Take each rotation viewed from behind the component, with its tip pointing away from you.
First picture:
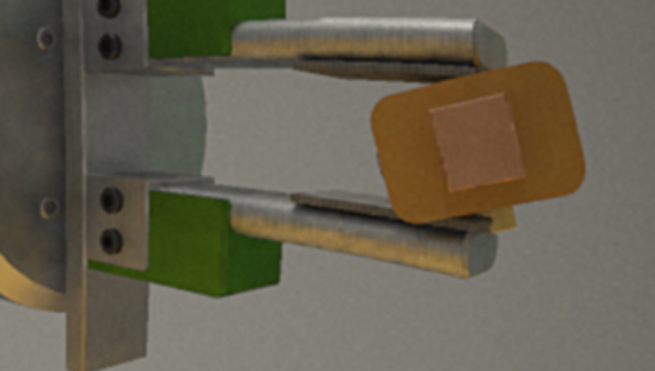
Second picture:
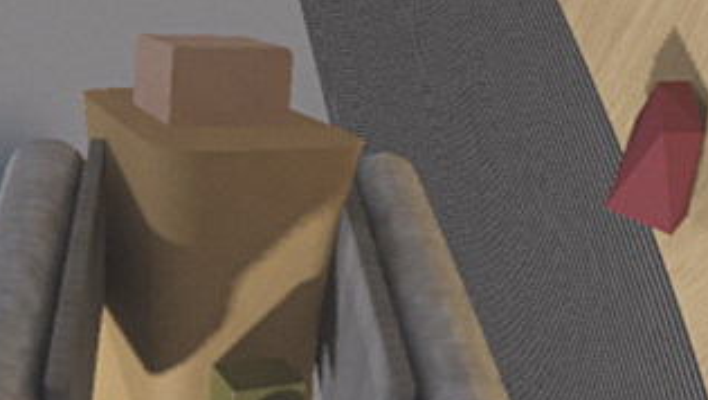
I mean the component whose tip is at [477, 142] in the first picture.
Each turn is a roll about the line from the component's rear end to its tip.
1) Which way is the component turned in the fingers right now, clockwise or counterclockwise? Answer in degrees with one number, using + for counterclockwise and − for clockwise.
-18
